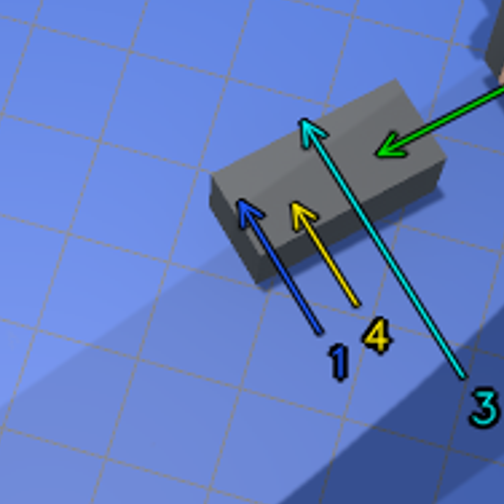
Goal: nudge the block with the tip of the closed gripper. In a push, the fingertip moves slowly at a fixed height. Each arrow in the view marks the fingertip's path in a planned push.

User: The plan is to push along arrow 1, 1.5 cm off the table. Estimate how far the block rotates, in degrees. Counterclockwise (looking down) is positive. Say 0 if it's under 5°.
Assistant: -44
